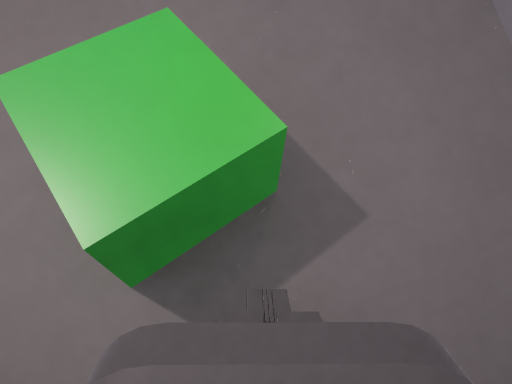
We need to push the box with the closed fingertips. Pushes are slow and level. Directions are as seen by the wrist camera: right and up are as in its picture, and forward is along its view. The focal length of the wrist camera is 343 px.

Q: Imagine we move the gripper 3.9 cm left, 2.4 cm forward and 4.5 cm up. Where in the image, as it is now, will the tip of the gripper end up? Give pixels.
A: (193, 203)

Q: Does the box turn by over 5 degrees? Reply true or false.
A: false
